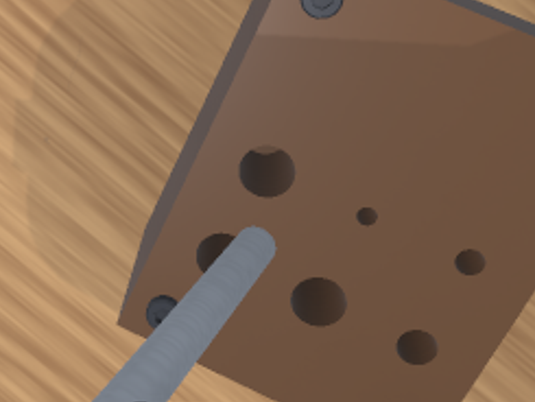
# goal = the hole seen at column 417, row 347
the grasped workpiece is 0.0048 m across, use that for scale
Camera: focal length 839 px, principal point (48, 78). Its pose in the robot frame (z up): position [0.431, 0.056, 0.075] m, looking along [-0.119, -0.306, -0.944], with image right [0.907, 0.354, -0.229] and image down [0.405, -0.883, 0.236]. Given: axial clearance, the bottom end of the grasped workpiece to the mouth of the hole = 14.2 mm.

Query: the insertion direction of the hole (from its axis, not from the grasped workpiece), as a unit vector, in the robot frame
[0.00, 0.00, -1.00]
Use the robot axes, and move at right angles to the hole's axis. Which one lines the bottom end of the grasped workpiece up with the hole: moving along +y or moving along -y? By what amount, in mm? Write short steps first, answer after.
Move right ≈ 17.0 mm, along [0.81, 0.59, 0.00]
Move farther from the camera ≈ 24.6 mm, along [0.59, -0.81, 0.00]
y: 17.0 × 0.59 + 24.6 × -0.81 = -9.9 mm
=> -y, 9.9 mm
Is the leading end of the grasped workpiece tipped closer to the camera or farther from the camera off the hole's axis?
farther
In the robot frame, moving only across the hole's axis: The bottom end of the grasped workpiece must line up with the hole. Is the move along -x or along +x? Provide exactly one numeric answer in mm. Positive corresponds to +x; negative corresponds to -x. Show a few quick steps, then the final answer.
Move right ≈ 17.0 mm, along [0.81, 0.59, 0.00]
Move farther from the camera ≈ 24.6 mm, along [0.59, -0.81, 0.00]
x: 17.0 × 0.81 + 24.6 × 0.59 = 28.3 mm
=> 28.3
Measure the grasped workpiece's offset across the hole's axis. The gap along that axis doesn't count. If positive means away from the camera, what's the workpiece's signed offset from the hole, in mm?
-24.6 mm
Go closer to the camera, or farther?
Farther.
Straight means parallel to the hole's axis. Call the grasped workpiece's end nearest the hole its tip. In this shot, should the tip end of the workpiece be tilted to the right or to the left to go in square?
It should be tilted to the left.
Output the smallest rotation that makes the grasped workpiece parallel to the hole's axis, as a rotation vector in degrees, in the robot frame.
[-6, 16, 0]
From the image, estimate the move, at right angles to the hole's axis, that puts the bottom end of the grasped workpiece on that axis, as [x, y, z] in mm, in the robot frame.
[28.3, -9.7, 0.0]
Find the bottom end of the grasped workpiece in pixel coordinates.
(256, 245)
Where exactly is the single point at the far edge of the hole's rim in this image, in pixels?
(420, 364)
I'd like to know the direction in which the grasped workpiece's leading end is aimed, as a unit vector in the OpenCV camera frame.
[0.51, -0.21, 0.84]
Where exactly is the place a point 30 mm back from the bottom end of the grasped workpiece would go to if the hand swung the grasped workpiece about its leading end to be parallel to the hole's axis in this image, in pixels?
(257, 388)
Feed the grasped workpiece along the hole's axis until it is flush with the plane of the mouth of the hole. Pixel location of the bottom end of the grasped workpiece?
(255, 201)
